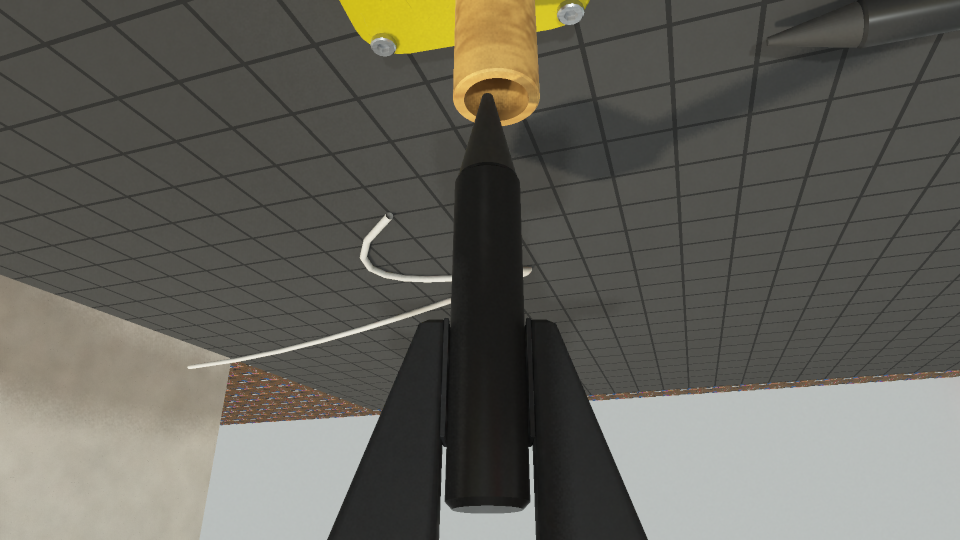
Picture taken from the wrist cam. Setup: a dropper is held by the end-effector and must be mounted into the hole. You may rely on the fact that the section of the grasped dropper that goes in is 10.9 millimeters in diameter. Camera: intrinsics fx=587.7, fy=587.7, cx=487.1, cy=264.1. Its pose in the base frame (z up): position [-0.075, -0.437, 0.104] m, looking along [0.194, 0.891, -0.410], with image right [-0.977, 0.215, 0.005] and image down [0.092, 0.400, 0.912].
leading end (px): (487, 96)
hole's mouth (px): (496, 100)
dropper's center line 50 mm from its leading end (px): (487, 335)
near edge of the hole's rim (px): (496, 77)
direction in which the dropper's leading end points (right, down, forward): [0.00, -0.88, 0.48]
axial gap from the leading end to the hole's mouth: 0 mm
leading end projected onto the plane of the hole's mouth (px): (487, 96)

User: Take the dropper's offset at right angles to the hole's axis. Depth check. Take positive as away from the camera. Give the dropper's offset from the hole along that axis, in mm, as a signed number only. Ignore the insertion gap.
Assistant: -1

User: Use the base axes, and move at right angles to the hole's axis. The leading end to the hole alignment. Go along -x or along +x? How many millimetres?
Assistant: -x, 1 mm

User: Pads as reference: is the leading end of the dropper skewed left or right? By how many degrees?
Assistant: 0 deg

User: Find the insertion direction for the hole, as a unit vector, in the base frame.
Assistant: [0.00, 0.00, -1.00]

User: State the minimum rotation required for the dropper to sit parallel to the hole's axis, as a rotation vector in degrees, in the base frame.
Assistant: [-4, 1, 0]

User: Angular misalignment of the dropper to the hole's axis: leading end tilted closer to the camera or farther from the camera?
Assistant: farther

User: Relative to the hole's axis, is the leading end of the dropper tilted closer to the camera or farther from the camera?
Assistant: farther

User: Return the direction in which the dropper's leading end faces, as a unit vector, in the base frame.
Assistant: [0.01, 0.08, -1.00]
